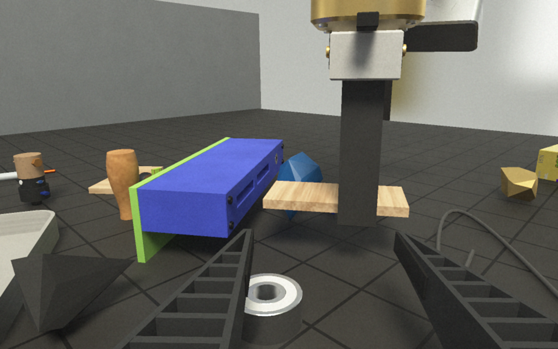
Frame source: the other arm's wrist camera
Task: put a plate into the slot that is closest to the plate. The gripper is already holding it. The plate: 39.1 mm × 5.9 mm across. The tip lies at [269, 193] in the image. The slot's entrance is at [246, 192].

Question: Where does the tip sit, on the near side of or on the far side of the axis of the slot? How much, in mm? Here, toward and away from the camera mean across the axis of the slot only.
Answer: Can't tell exactly from this view: probably between 7 mm to the near side and 4 mm to the far side. I'd look again from closer, or from another side.
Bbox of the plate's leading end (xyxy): [262, 180, 276, 208]
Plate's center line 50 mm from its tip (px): [347, 197]
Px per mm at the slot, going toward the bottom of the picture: 1.5
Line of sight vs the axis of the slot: 74 degrees
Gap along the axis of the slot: 16 mm
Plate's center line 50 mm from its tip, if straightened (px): [347, 197]
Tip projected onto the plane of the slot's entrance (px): [246, 192]
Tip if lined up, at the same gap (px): [269, 193]
